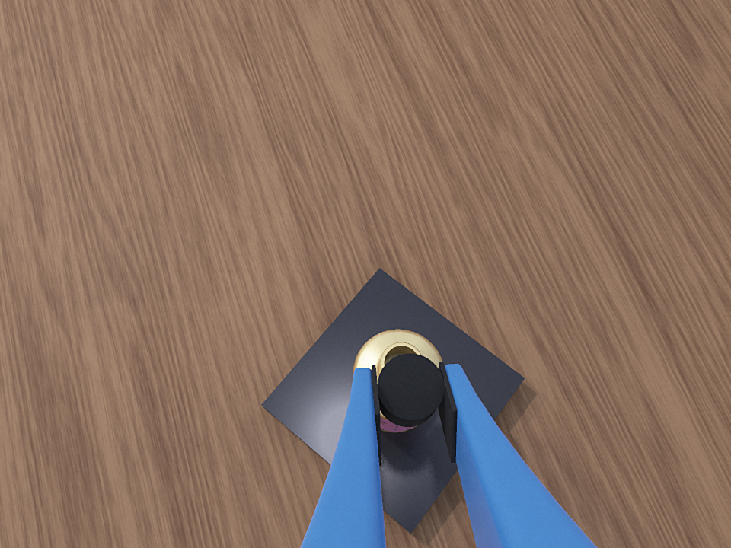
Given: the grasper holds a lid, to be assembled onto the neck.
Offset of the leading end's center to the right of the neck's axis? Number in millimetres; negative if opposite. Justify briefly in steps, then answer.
Leading end at (407, 395), neck at (401, 363)
Gap along the axis ≈ 10.5 mm
Pushed straight on, it lands at (404, 401)
Its miss has a component of 2.0 px to the right
Scale that way ≈ 3.43 px/mm
Offset = 2.0 / 3.43 = 0.6 mm
Final answer: +0.6
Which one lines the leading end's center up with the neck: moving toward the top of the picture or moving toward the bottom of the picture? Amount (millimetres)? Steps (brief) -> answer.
Leading end at (407, 395), neck at (401, 363)
Gap along the axis ≈ 10.5 mm
Pushed straight on, it lands at (404, 401)
Its miss has a component of 38.9 px toward the bottom of the picture
Scale that way ≈ 3.41 px/mm
Offset = 38.9 / 3.41 = 11.4 mm
Final answer: 11.4 mm up
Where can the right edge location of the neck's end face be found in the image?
(423, 363)
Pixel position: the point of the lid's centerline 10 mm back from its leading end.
(409, 389)
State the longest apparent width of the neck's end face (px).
43
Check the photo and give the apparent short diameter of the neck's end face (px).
42
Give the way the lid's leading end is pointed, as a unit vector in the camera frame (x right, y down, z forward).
[-0.01, 0.34, 0.94]
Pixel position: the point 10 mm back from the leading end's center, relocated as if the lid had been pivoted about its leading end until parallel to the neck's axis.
(409, 389)
